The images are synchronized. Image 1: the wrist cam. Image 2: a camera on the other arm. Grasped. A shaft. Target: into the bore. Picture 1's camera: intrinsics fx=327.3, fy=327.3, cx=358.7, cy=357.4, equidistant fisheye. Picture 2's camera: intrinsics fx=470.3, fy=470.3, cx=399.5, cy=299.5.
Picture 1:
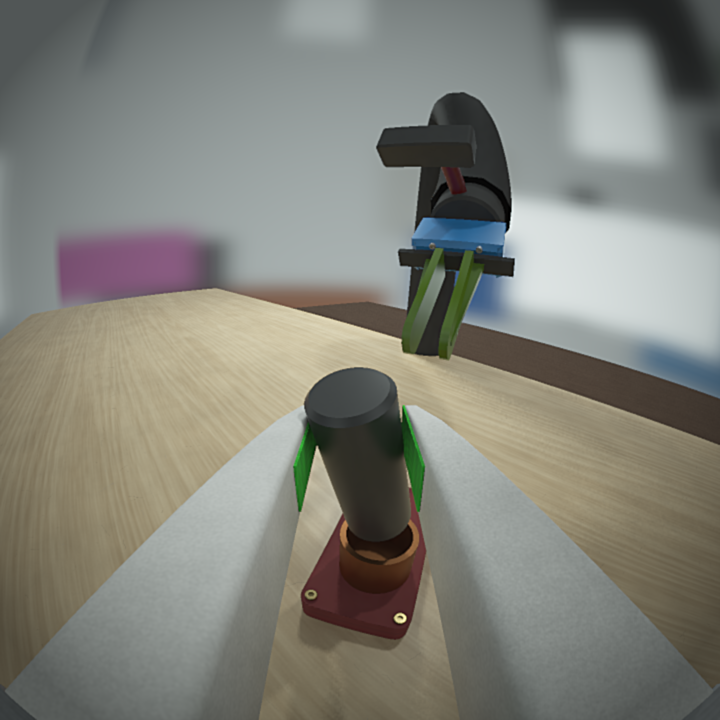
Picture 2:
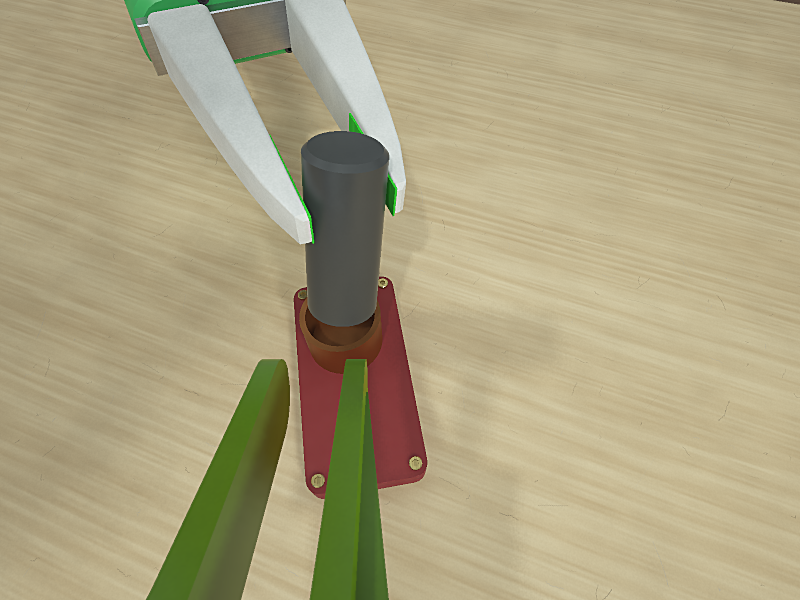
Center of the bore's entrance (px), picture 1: (379, 534)
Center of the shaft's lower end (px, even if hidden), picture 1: (378, 515)
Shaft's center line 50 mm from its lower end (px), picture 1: (360, 441)
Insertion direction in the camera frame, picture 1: [-0.06, 0.95, 0.31]
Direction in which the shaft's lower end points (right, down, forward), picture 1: [0.17, 0.85, 0.50]
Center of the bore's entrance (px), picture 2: (339, 314)
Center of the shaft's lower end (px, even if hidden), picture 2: (342, 305)
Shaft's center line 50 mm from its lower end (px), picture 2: (344, 206)
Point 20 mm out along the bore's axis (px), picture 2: (334, 291)
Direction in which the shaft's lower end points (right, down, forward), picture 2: [-0.10, 0.74, 0.67]
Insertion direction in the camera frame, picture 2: [0.00, 0.51, 0.86]
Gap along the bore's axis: 10.8 mm
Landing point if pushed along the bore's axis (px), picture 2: (344, 317)
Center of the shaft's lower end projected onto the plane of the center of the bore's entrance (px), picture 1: (376, 530)
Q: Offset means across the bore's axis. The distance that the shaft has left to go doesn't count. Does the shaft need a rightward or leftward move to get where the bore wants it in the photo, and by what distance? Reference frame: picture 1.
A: Rightward, 1.8 mm
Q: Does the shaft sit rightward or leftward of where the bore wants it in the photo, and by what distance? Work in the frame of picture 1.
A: Leftward, 1.8 mm
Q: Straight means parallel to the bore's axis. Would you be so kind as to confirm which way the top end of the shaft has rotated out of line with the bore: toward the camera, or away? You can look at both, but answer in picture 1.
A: Toward
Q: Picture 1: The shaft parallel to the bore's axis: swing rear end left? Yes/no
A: No
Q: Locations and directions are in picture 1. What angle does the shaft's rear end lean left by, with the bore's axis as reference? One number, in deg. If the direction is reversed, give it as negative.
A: 11
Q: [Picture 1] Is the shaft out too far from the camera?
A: Yes
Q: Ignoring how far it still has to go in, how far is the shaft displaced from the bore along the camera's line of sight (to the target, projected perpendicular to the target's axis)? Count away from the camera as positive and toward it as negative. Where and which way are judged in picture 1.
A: +2.2 mm
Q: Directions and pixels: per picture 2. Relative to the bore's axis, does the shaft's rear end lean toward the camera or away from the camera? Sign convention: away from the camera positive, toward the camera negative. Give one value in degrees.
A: 15
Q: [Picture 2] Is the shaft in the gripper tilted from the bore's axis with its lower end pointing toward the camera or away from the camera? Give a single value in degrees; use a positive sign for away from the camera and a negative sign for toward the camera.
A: -15
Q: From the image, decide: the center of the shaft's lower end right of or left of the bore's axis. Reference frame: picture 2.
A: Right
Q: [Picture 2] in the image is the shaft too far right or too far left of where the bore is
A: too far right
